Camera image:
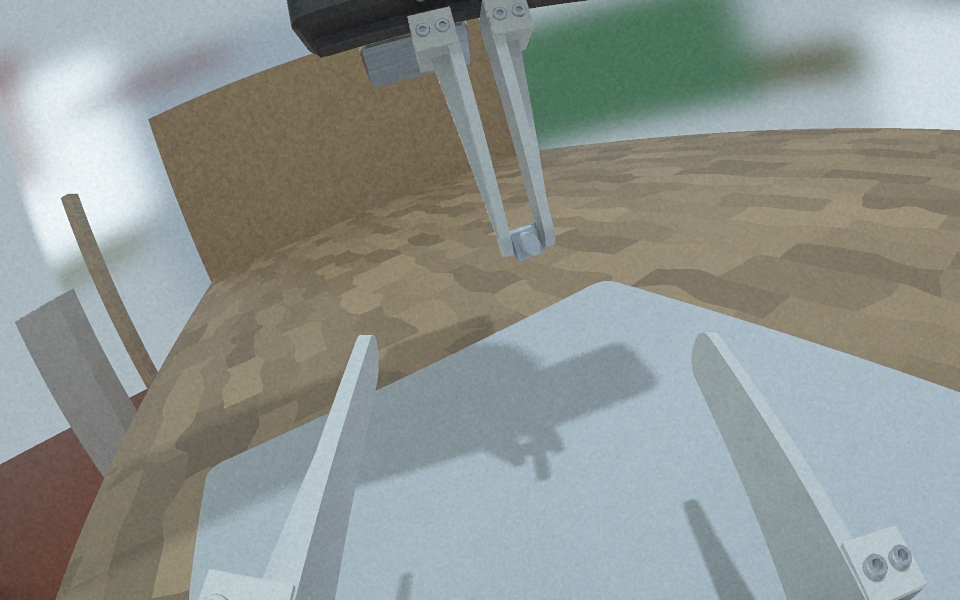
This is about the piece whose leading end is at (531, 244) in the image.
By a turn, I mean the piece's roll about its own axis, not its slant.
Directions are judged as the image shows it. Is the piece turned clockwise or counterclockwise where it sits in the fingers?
Counterclockwise
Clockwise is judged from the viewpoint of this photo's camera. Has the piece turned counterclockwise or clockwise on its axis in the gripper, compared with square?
Counterclockwise
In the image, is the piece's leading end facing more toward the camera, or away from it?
Toward
